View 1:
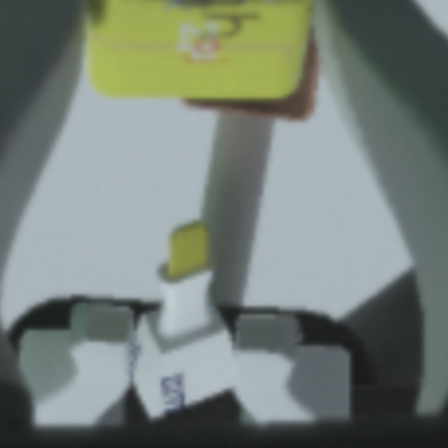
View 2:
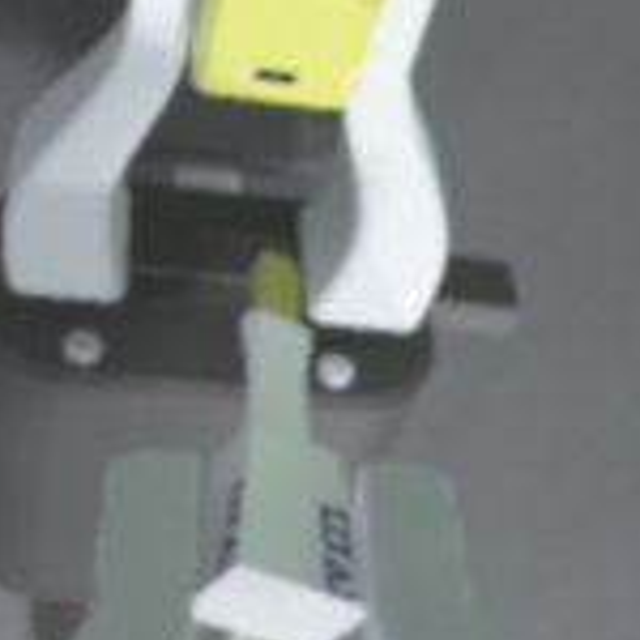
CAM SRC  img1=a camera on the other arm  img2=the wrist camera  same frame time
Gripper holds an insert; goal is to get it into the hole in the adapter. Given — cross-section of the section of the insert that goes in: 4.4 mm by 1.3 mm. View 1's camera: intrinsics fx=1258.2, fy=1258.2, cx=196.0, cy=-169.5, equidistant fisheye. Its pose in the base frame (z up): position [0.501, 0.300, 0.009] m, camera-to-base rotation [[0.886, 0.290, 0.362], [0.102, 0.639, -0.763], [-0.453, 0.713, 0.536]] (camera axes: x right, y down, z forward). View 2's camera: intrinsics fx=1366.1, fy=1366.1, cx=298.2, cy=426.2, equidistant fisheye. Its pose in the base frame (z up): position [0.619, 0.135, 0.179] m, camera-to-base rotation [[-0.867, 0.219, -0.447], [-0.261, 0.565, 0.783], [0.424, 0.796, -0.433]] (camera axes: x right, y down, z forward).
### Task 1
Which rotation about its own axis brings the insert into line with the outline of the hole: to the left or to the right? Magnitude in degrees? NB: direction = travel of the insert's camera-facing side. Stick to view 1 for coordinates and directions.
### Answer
left, 21 degrees

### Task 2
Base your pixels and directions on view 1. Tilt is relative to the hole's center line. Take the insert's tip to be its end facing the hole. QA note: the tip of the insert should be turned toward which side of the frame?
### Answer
Right

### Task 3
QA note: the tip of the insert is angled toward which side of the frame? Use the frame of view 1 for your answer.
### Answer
Left

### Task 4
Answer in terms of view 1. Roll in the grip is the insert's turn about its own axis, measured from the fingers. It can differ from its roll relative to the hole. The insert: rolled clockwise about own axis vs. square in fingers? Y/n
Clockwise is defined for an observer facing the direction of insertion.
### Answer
yes

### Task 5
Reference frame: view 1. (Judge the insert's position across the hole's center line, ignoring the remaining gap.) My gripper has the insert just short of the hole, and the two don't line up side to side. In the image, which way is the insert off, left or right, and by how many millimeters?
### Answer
Right, 1.1 mm

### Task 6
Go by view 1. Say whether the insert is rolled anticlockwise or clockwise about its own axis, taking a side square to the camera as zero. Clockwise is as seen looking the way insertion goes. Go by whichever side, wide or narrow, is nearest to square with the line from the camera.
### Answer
clockwise

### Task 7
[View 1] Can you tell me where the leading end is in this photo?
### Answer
x=188, y=226

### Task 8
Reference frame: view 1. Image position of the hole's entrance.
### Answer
x=196, y=68

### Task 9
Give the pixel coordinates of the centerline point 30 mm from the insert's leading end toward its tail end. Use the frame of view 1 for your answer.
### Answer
x=183, y=347

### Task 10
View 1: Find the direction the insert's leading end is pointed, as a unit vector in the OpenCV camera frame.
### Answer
[0.03, -0.76, -0.65]

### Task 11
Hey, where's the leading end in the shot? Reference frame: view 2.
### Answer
x=276, y=257

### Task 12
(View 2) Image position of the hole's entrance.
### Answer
x=275, y=76

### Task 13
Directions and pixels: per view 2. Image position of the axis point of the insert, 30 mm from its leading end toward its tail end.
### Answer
x=276, y=525

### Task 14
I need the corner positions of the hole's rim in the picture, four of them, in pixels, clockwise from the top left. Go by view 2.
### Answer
x=254, y=66, x=299, y=72, x=296, y=86, x=251, y=80

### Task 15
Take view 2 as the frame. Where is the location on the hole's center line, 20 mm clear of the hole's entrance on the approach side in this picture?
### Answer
x=283, y=200

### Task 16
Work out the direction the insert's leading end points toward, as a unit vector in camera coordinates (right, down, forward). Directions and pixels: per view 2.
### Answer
[-0.01, -0.81, 0.59]

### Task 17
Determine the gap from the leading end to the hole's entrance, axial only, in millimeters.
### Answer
28.2 mm

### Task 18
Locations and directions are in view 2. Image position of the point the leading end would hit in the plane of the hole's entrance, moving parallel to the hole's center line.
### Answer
x=266, y=75

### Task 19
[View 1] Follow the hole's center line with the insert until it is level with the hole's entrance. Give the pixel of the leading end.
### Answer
x=208, y=68

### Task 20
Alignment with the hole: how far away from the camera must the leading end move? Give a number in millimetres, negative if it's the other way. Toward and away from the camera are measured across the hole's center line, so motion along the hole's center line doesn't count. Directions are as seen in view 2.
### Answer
0.3
